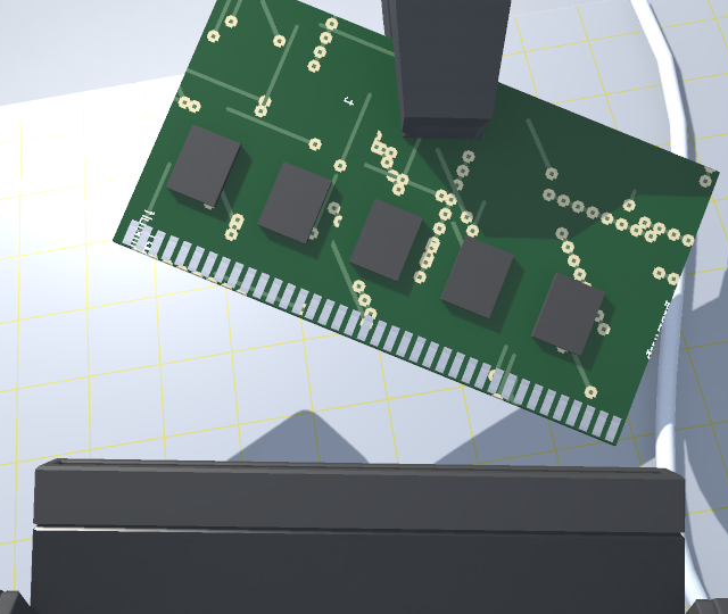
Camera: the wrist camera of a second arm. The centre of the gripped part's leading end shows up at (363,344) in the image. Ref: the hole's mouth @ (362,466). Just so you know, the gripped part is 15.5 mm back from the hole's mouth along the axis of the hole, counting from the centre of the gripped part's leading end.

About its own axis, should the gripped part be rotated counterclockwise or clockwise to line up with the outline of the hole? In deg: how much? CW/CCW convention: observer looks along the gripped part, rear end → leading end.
0.0°
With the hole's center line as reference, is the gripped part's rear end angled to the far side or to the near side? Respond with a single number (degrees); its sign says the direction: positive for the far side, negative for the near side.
+1.1
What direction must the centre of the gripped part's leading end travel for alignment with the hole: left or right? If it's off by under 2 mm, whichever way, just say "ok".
ok
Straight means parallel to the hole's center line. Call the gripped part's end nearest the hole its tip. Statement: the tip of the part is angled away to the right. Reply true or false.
false
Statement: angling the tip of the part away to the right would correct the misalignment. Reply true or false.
true
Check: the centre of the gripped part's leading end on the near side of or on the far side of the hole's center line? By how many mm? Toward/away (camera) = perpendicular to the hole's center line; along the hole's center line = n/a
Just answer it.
Far side, 9.0 mm
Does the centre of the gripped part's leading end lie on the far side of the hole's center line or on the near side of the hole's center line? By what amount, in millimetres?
Far side, 9.0 mm
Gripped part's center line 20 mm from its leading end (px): (415,216)
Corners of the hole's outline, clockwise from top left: (65,463), (72,460), (648,469), (655,472)
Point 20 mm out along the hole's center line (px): (365,311)
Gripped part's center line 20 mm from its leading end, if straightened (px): (366,205)
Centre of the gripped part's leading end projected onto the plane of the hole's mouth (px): (361,453)
